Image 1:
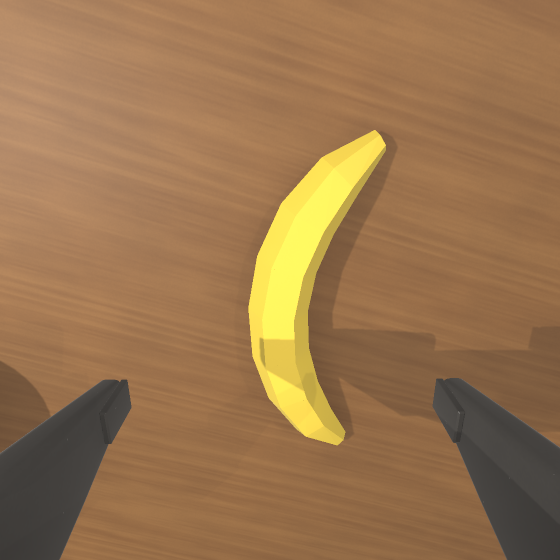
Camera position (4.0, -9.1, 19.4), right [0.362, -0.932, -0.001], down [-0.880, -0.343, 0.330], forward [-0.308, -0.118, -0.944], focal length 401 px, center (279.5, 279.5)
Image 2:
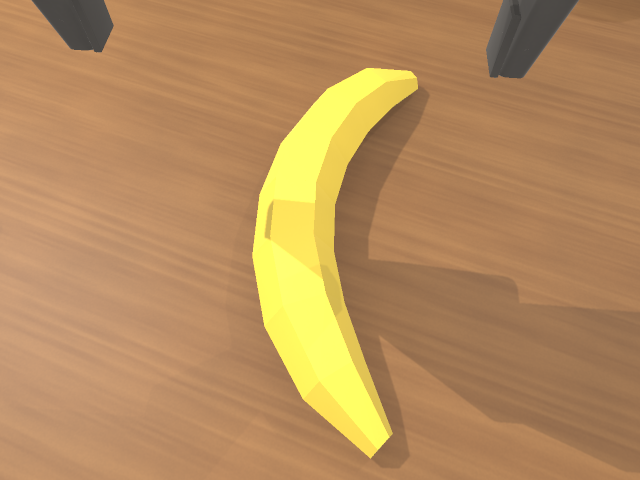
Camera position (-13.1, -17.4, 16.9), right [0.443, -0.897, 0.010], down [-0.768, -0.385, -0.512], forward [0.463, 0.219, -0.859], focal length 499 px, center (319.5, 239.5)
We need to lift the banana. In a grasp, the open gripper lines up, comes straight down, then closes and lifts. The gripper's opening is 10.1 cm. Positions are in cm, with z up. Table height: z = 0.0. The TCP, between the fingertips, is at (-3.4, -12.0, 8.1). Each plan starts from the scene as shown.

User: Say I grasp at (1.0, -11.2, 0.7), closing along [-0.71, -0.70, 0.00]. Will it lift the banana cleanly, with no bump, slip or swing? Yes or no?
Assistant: Yes

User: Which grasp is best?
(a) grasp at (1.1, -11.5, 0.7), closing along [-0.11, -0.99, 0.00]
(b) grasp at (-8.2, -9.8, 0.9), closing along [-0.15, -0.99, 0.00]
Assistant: (a)

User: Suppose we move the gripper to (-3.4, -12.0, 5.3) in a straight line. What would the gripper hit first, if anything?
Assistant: Nothing
